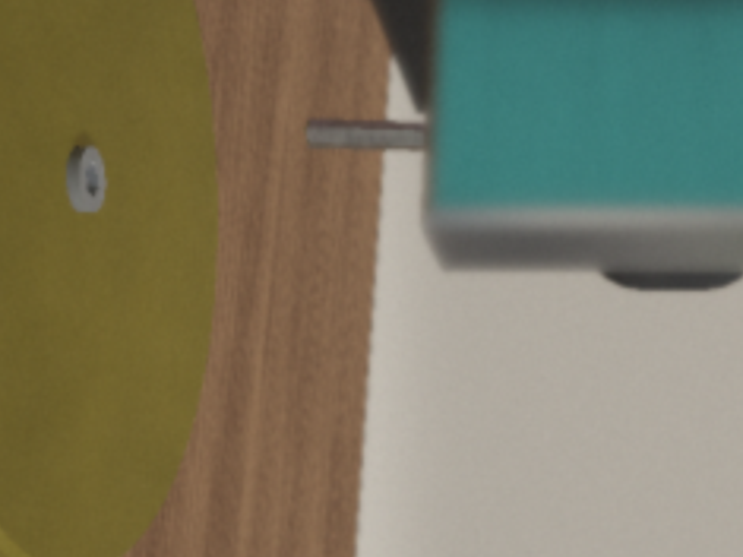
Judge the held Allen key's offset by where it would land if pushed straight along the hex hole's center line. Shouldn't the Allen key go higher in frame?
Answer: No
